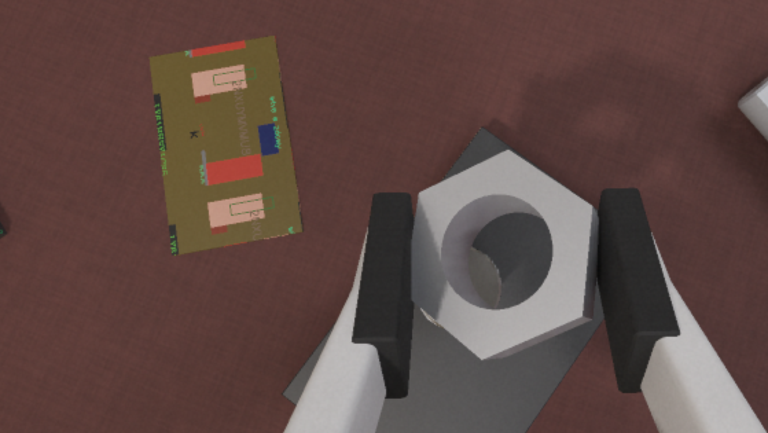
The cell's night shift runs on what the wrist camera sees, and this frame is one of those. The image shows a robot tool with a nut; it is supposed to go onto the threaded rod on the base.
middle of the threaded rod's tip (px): (459, 288)
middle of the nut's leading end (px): (516, 262)
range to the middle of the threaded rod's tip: 17.3 cm
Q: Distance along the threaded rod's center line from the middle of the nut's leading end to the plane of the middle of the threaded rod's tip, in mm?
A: Unclear when looking along the axis: about 12 to 31 mm. A look from the side would settle it.
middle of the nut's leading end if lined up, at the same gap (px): (456, 291)
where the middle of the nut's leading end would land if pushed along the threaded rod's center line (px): (511, 262)
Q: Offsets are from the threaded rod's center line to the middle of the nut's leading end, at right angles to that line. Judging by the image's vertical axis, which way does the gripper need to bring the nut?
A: Down
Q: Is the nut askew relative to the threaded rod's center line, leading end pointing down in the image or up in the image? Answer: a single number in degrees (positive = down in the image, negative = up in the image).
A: 7
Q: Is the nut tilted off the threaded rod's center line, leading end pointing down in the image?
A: yes
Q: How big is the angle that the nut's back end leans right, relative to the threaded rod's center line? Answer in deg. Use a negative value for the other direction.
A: -16
